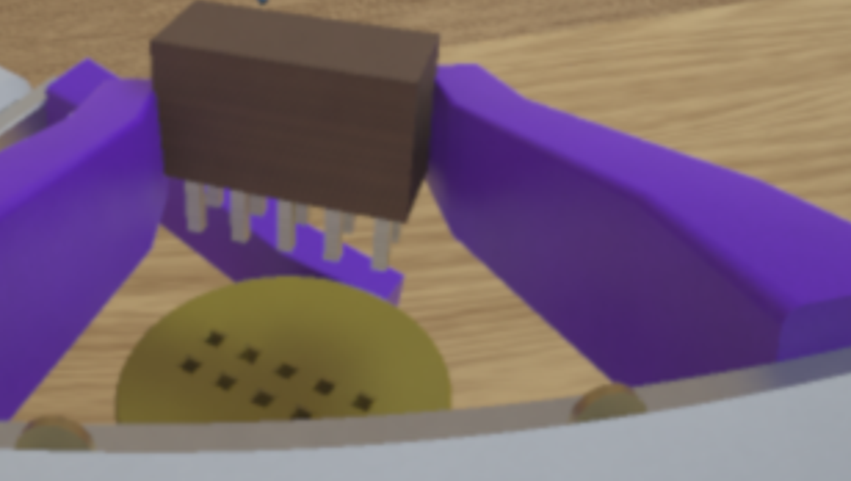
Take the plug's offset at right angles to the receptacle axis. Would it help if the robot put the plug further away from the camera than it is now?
No
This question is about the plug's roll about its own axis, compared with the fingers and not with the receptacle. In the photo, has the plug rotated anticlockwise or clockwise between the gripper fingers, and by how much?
It has rotated 21° clockwise between the fingers.
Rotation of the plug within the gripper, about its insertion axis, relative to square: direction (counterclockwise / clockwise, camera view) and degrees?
clockwise, 21°
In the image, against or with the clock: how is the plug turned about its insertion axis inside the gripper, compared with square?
with the clock
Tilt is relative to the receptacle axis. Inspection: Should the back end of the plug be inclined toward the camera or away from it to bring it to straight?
The back end should be inclined 5° toward the camera.
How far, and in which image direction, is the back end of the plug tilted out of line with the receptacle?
2° to the right
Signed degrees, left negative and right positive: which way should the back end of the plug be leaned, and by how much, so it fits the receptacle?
-2°
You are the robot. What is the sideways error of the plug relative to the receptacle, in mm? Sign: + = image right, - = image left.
+4.8 mm
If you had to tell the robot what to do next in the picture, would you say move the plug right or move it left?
I'd say move it left.
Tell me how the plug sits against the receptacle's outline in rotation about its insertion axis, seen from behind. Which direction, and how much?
Counterclockwise, 12 degrees
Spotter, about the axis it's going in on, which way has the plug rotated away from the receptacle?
Counterclockwise
